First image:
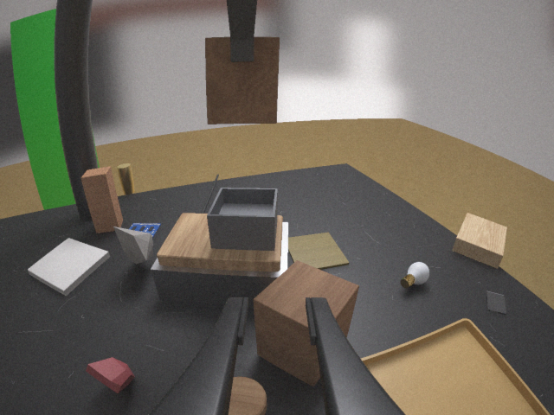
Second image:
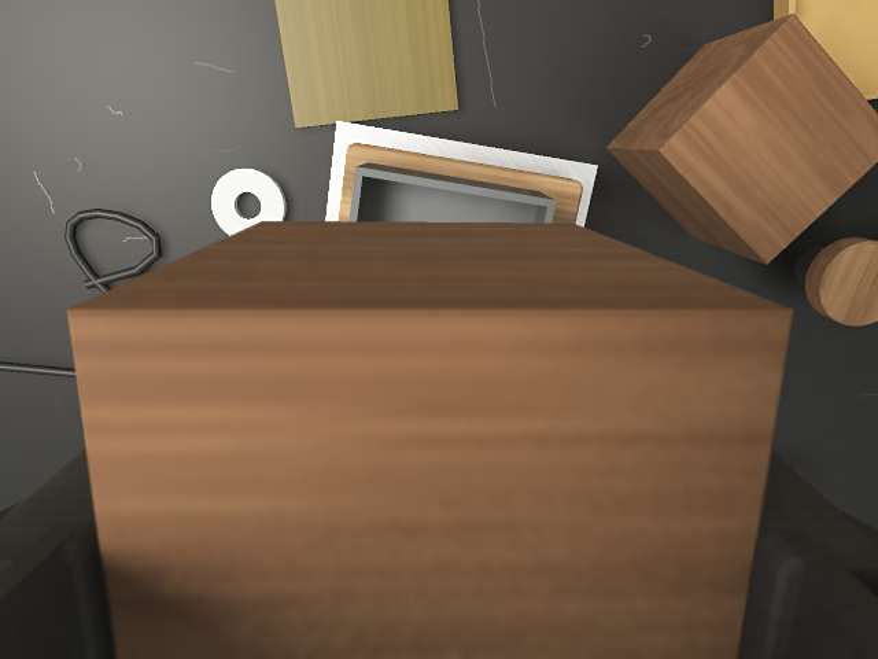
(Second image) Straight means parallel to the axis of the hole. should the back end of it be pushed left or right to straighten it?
left
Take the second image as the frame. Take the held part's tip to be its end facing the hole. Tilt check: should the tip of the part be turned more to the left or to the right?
right
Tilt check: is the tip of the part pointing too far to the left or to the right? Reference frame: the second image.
left
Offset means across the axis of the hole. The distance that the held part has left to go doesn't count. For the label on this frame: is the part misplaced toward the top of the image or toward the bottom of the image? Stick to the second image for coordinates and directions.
Top
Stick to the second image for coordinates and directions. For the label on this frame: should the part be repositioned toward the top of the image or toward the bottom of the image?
Bottom
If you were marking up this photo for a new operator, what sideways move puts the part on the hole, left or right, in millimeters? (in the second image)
Right, 4.5 mm
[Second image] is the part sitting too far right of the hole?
no
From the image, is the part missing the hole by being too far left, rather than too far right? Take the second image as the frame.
Yes
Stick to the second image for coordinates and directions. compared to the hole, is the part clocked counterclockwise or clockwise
counterclockwise
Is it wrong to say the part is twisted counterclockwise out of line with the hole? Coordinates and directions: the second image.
No
